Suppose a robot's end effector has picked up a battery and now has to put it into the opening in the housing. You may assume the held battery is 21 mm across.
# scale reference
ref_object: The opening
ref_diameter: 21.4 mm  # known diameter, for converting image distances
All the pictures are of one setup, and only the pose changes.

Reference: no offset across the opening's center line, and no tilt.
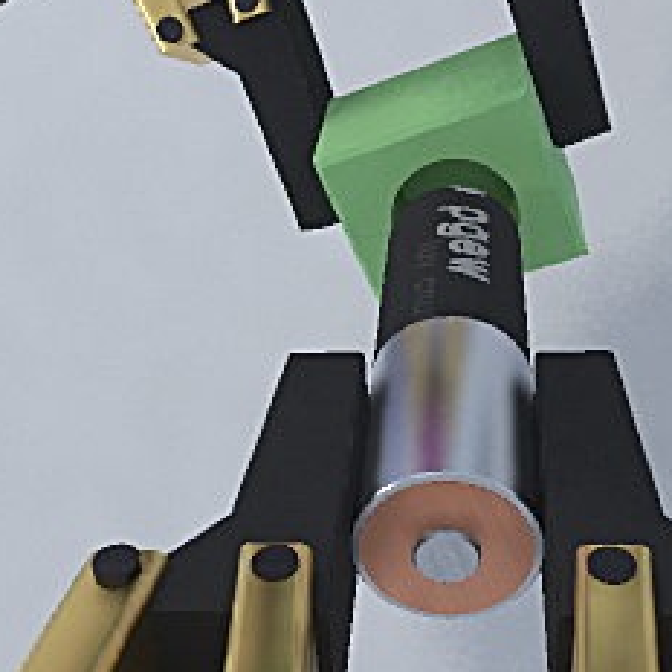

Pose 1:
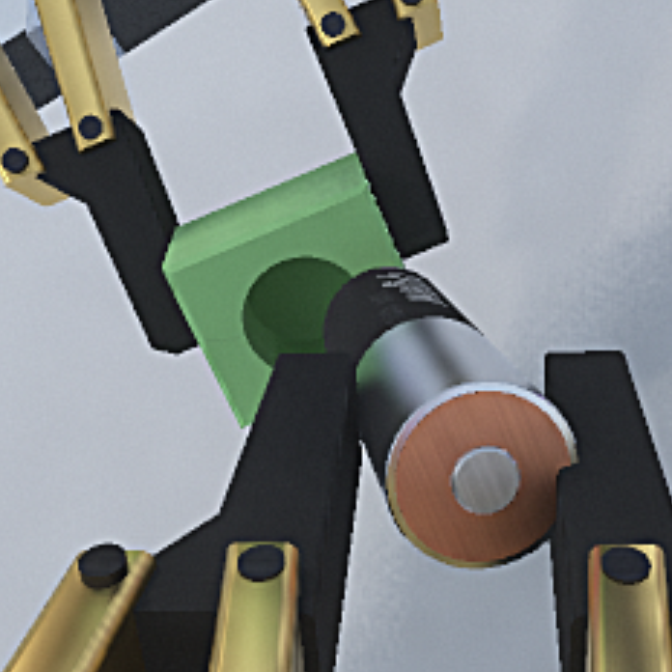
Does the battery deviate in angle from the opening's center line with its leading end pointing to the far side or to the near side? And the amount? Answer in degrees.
far side, 5.5°
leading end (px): (387, 329)
